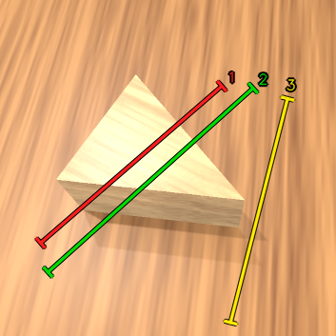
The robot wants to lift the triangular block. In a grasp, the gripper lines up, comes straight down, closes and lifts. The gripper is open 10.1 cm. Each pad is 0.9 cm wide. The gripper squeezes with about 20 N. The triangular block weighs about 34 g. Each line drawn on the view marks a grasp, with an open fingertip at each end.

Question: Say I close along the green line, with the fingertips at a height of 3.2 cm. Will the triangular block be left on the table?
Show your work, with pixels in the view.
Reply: Open fingertips: [48, 272] and [253, 88]
Way in: clear.
The fingers overlap it by 0.4 cm from their tips.
Width at the pads: 3.0 cm
Once gripped, the pads press on it about 20° from head-on.
Weight: about 34 g
Center of mass: [150, 167], 0.9 cm horizontally from the middle of where it's gripped
The pads can hold that.
Answer: No
